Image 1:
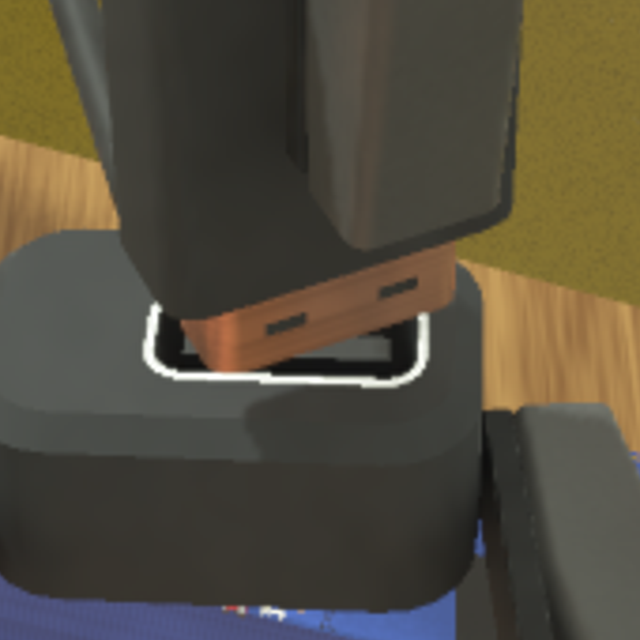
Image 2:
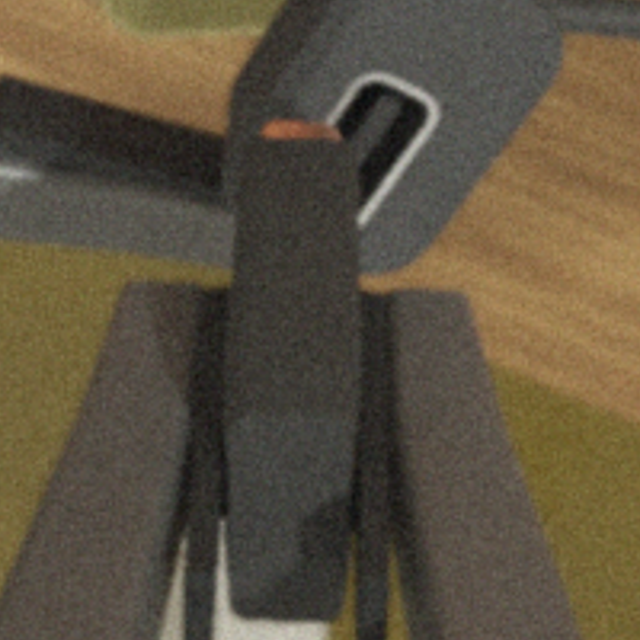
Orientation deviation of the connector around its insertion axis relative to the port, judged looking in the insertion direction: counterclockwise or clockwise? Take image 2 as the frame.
counterclockwise
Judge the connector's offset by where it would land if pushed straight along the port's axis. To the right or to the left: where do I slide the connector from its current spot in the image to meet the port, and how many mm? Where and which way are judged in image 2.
To the right, 5 mm
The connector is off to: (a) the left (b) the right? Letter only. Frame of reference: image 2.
a
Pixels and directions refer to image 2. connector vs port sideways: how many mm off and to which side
5 mm, left
